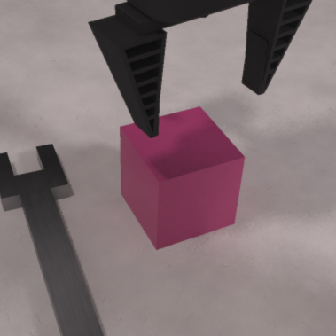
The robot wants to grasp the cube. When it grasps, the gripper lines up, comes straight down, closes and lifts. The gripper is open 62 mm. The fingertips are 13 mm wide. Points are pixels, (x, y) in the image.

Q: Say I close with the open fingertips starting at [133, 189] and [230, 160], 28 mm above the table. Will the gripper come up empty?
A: No.
